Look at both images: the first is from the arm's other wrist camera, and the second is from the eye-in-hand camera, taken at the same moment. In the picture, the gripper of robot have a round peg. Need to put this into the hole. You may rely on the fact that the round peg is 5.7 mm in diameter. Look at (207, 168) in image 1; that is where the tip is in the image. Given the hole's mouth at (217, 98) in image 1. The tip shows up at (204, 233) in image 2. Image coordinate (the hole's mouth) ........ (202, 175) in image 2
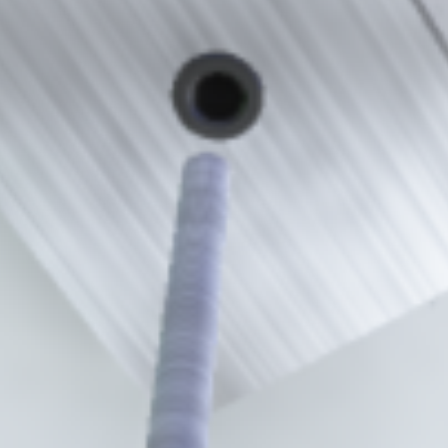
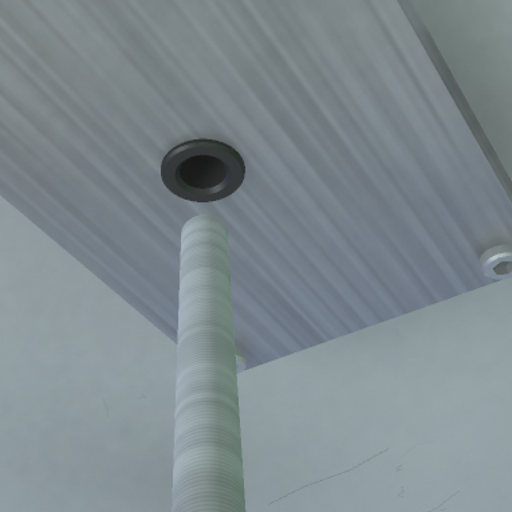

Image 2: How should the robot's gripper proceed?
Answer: Tilt the round peg's rear end 18° to the far side, pivoting on its tip. Move the round peg 3.6 mm to the far side. Then slide it straight in.
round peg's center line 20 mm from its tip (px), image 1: (193, 294)
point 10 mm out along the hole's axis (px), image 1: (210, 128)
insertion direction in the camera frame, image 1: [0.00, -0.31, 0.95]
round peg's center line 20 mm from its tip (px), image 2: (205, 335)
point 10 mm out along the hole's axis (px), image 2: (203, 229)
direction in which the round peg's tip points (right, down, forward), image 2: [-0.01, -0.43, 0.90]
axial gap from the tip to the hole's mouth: 13.8 mm
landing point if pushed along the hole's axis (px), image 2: (203, 156)
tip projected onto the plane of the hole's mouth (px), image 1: (216, 125)
